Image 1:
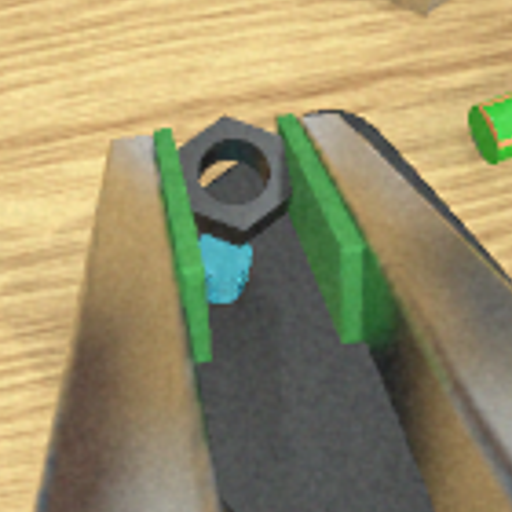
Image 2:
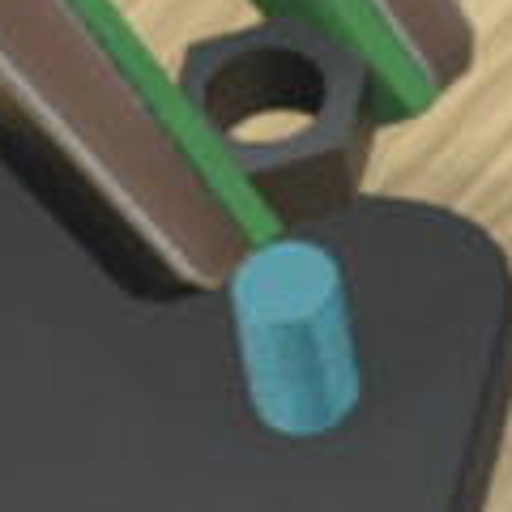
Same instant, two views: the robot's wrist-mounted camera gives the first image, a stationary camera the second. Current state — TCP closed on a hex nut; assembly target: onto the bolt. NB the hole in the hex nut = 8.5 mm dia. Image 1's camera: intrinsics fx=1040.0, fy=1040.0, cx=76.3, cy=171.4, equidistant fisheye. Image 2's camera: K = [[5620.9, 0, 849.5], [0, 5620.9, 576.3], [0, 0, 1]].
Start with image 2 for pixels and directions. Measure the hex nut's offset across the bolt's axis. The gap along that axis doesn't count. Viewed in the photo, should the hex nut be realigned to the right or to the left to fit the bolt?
Left
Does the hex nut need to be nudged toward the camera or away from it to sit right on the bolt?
Away from it
